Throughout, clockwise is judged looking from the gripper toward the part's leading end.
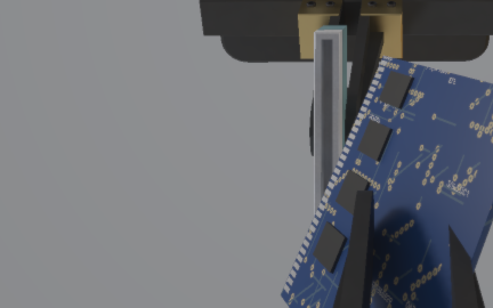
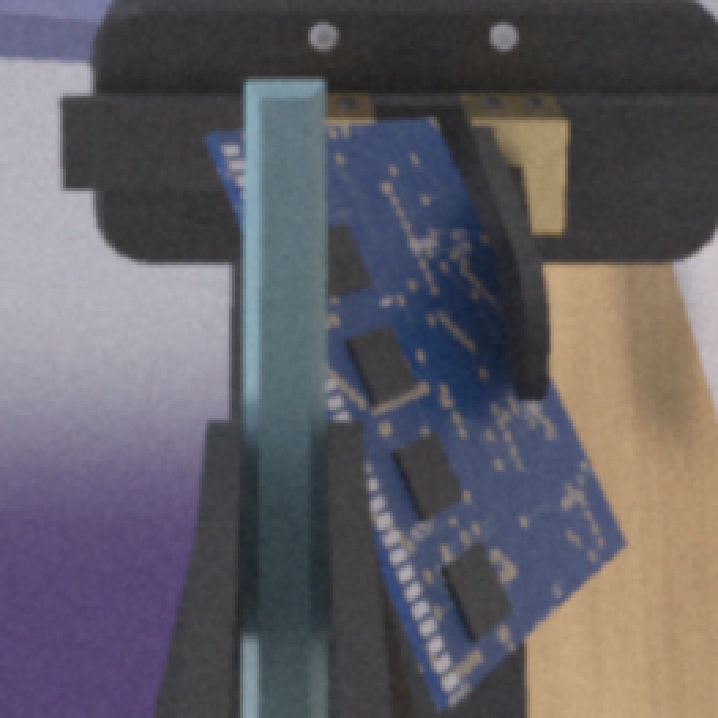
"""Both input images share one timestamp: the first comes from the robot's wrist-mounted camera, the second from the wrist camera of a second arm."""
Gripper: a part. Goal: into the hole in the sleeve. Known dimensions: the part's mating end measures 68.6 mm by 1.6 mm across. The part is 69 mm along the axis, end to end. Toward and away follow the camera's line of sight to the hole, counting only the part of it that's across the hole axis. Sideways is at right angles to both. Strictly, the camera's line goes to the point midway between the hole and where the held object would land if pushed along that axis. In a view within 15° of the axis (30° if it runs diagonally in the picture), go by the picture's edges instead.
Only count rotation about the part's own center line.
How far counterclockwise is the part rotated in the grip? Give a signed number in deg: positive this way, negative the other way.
-26

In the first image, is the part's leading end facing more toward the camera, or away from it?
Away
